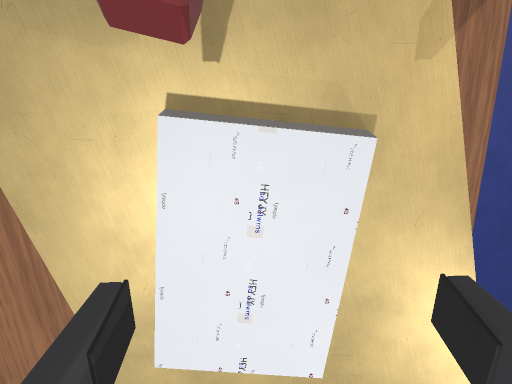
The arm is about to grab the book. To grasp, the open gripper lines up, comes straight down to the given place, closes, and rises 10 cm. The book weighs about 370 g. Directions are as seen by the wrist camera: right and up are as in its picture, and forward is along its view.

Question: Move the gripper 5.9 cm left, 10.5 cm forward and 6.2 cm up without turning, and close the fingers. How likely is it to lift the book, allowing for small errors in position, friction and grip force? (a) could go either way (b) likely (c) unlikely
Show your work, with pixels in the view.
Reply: Open fingertips: (88, 142) and (248, 140)
Their height above the table: 1.6 cm
Way in: a finger hits the book at (249, 126).
Answer: c

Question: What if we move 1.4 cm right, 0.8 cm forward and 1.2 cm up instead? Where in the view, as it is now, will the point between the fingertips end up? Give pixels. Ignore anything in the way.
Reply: (326, 256)

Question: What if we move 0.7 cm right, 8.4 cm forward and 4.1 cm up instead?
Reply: (286, 176)

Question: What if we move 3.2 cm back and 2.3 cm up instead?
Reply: (295, 239)

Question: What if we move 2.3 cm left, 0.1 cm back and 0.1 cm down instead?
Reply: (208, 304)
